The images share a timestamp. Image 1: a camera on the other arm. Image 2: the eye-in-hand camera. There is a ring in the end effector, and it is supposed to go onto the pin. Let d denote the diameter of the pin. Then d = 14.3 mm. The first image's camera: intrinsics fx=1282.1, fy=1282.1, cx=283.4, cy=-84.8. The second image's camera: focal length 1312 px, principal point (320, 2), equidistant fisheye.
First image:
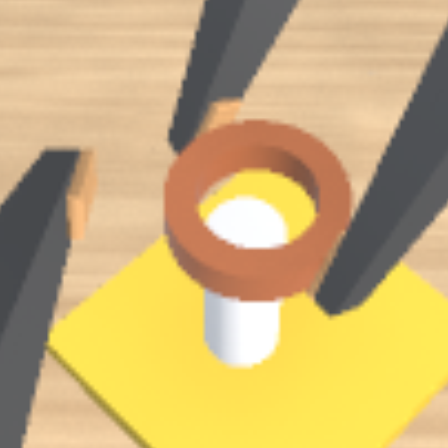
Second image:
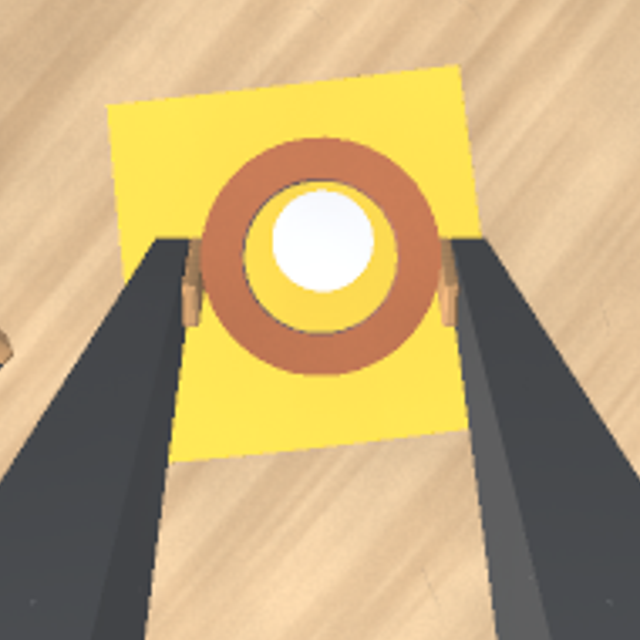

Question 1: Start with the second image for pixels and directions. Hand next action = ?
It's lined up and straight, so slide it straight on.
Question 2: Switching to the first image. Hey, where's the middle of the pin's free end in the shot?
(245, 231)
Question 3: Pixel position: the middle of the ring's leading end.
(256, 220)
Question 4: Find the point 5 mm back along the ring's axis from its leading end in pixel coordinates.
(257, 203)
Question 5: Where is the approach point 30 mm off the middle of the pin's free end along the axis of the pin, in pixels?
(250, 123)
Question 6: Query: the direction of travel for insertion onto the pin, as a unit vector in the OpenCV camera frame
[-0.04, 0.74, 0.67]
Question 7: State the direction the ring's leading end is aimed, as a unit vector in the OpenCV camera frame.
[-0.04, 0.74, 0.67]
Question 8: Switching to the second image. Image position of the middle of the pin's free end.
(322, 241)
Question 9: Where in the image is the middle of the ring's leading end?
(320, 256)
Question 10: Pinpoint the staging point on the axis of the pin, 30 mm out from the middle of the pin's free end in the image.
(322, 236)
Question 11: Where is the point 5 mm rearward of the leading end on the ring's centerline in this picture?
(320, 256)
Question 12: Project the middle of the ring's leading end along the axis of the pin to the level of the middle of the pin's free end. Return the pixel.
(320, 257)
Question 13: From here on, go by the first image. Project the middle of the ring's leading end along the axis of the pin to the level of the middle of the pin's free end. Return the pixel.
(256, 225)
